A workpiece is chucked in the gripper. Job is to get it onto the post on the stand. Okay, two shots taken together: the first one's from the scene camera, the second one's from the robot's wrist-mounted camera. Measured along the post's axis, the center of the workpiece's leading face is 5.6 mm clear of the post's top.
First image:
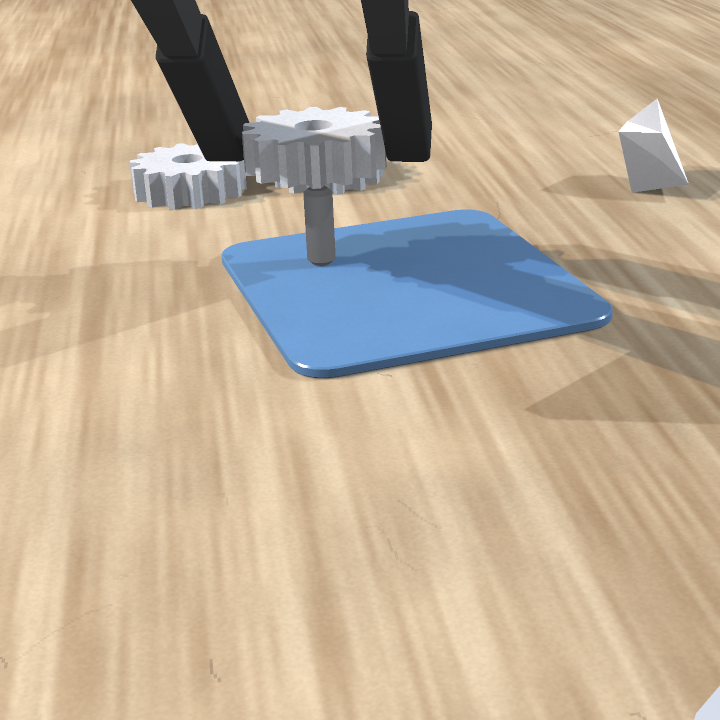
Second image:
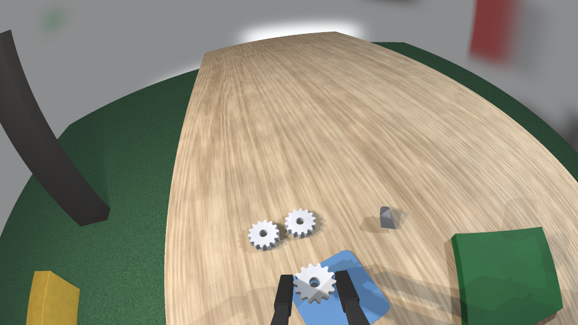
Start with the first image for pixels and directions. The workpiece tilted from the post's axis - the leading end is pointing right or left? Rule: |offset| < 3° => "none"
none

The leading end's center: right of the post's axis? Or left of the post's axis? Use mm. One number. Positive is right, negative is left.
-0.1
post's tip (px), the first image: [317, 188]
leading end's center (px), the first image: [315, 166]
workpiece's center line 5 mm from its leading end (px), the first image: [314, 145]
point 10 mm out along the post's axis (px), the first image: [315, 146]
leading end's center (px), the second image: [314, 285]
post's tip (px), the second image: [314, 285]
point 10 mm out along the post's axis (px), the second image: [314, 282]
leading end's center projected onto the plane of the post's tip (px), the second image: [314, 286]
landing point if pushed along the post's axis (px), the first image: [317, 189]

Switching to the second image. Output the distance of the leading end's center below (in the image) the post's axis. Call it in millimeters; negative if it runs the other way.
0.9
